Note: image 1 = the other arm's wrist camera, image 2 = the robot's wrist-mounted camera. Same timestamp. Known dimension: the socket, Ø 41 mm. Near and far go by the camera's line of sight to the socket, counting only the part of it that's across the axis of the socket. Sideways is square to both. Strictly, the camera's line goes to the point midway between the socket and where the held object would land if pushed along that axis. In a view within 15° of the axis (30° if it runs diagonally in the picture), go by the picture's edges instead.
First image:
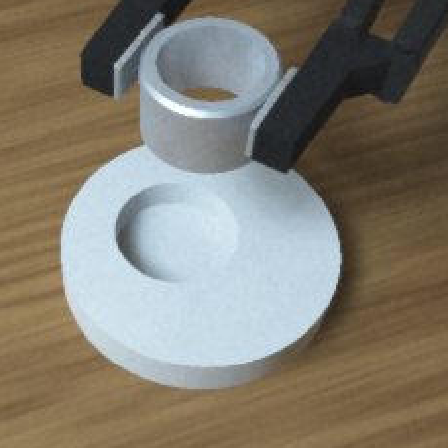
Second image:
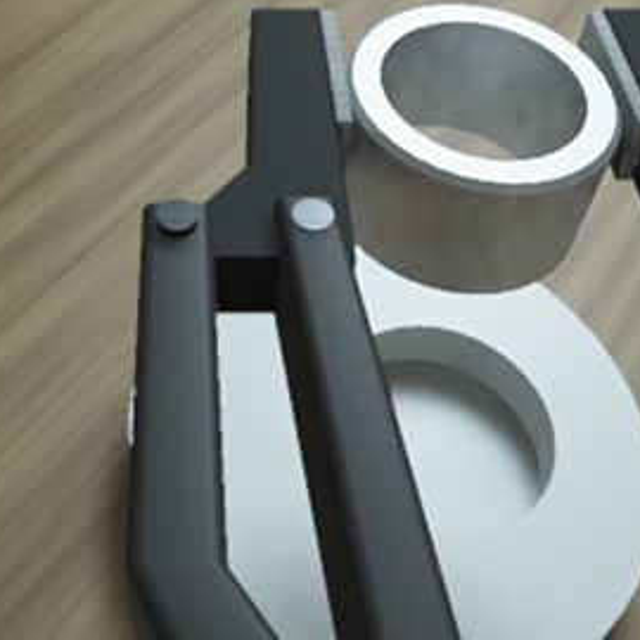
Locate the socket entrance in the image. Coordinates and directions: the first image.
[176, 230]

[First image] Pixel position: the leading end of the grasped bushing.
[205, 123]

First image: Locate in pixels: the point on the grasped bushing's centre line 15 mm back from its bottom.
[209, 80]

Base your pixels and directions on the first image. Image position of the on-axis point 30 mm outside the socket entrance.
[182, 171]

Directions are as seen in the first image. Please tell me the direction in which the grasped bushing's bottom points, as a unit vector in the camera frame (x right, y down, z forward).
[0.03, 0.51, 0.86]

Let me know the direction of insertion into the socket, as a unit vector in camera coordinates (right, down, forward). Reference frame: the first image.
[0.00, 0.50, 0.87]

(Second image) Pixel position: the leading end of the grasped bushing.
[449, 192]

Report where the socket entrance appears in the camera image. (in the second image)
[437, 422]

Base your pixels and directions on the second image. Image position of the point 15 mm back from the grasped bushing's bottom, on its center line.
[472, 119]

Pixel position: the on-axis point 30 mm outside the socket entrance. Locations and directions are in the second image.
[468, 324]

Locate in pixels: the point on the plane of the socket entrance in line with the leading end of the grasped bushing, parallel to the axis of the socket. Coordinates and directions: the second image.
[394, 404]

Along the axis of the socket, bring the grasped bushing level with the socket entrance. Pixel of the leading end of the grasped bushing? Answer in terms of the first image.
[190, 247]

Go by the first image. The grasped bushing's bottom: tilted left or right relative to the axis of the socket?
Right

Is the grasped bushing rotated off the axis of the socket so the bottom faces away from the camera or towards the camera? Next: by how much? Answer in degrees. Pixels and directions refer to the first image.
1° towards

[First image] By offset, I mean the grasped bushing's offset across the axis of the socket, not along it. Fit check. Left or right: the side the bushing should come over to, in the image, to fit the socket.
Left

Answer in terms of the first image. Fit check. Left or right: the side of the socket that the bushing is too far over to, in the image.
Right

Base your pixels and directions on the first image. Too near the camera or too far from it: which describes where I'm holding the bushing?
Too near the camera.

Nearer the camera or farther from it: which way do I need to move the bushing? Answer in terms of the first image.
Farther from it.
